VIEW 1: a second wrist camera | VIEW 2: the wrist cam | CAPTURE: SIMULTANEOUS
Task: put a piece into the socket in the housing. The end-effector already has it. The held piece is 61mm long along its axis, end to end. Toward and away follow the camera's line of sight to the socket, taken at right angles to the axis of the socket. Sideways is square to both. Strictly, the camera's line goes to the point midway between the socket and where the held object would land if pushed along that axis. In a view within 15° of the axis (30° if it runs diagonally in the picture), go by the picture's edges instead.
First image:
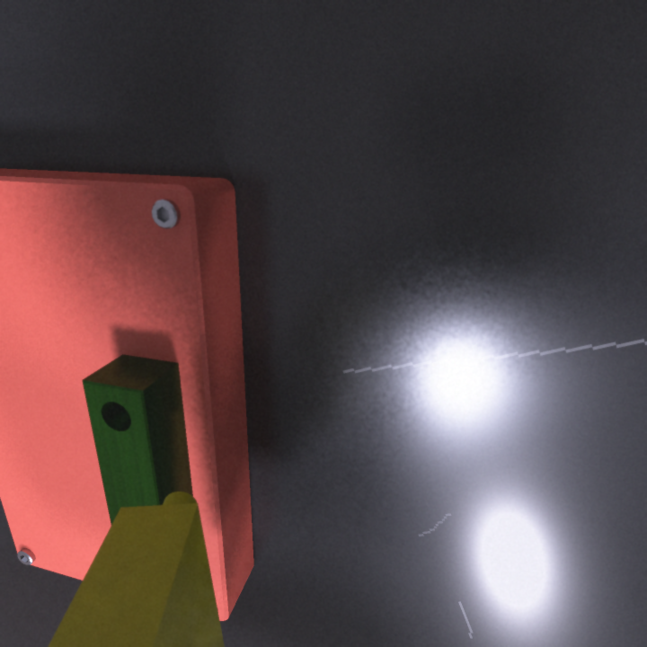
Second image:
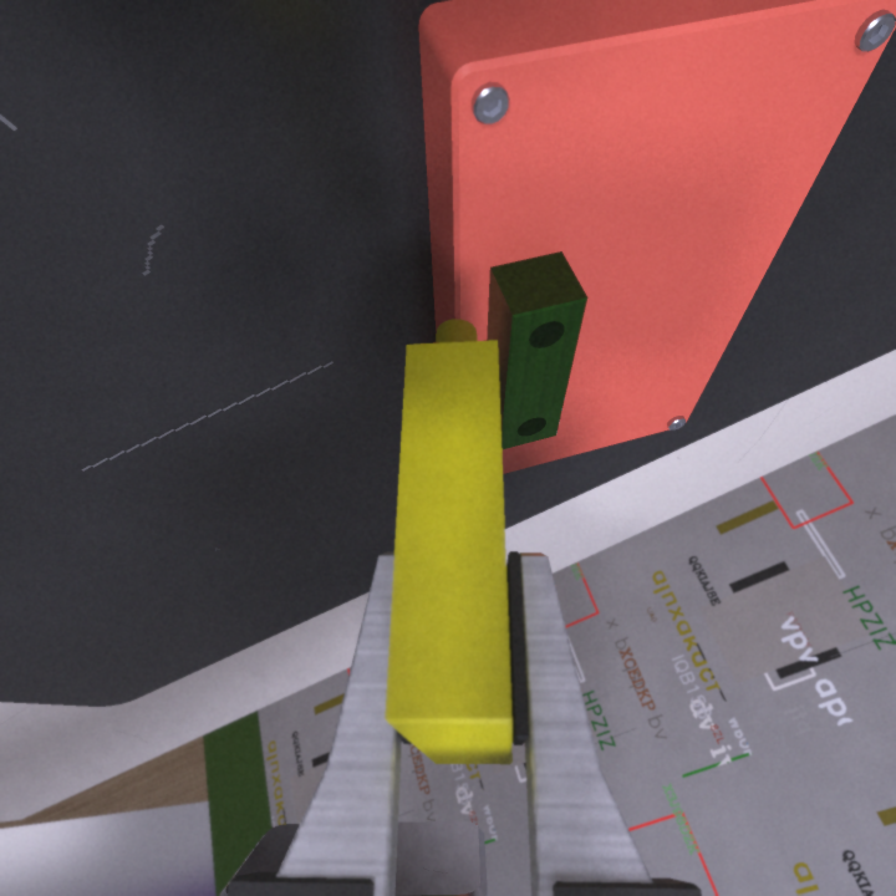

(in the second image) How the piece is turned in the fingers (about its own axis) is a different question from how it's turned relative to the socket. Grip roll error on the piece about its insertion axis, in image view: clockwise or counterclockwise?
counterclockwise

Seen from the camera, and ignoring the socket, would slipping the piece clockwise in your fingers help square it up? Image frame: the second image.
Yes

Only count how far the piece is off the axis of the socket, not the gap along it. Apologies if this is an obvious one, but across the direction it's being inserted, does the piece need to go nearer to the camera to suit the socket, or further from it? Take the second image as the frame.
further

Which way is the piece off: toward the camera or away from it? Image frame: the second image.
Toward the camera, 18.0 mm.

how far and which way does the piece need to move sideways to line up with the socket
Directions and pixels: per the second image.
13.9 mm right

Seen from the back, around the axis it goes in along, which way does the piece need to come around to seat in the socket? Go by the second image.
Clockwise

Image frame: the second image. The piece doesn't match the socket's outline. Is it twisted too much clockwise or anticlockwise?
anticlockwise

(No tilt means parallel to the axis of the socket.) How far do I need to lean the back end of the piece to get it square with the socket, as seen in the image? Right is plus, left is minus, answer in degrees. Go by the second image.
16.4°
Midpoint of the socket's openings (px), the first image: (126, 477)
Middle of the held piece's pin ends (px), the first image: (193, 561)
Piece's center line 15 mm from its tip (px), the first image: (174, 630)
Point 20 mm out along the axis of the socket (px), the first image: (56, 548)
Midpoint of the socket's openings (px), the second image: (538, 385)
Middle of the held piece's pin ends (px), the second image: (463, 387)
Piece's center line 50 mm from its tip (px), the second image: (463, 662)
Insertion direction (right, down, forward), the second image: [-0.28, -0.82, 0.51]
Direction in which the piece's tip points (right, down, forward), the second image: [0.01, -0.86, 0.51]
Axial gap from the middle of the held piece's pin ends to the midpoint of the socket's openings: 5.4 mm
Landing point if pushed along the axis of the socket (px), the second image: (454, 365)
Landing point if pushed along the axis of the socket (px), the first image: (206, 541)
